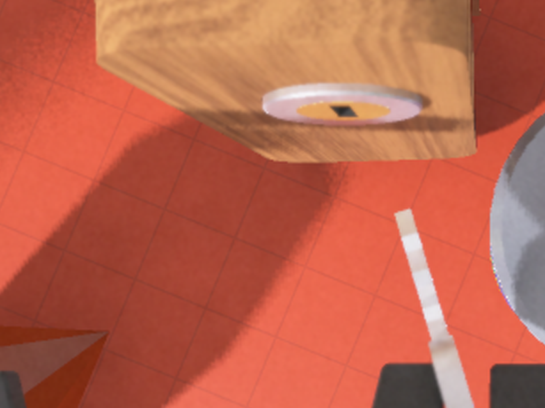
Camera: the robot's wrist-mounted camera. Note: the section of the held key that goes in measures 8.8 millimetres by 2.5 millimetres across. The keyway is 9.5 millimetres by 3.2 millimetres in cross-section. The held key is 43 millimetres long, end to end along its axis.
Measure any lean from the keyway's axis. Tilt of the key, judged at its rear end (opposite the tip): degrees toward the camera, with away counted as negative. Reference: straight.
16.8°
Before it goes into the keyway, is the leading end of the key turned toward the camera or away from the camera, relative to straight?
away
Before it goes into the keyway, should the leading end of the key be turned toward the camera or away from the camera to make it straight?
toward
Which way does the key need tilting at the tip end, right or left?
Right
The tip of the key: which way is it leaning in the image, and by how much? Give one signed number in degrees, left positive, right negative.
13.5°
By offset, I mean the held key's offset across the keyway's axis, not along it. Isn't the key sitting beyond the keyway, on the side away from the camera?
No
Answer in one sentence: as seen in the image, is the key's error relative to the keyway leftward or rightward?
Its error is rightward.
